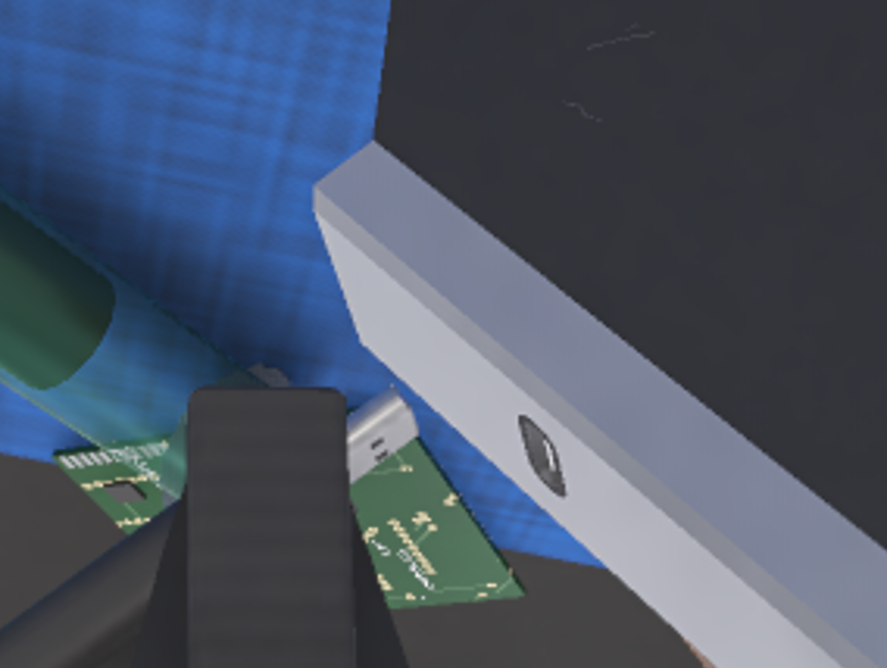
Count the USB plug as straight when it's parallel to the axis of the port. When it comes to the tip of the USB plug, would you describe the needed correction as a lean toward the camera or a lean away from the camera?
Away

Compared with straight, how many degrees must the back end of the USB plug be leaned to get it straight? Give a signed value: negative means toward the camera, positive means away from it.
-9°

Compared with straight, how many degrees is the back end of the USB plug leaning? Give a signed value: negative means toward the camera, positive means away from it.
+9°

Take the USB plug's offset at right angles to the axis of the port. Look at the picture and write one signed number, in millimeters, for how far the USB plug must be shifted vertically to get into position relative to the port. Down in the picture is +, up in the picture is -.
+9.4 mm

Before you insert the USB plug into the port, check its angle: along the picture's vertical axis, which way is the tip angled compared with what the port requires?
Down

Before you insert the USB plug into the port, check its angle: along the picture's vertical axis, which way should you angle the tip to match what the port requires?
Up

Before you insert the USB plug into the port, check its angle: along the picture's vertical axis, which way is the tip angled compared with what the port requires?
Down

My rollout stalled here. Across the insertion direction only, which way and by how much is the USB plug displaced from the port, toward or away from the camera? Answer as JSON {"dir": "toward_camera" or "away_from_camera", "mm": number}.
{"dir": "toward_camera", "mm": 22.2}

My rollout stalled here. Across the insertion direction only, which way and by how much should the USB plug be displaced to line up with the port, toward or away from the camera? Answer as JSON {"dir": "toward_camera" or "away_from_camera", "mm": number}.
{"dir": "away_from_camera", "mm": 22.2}

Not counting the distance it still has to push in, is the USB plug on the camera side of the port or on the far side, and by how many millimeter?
On the camera side, 22.2 mm.
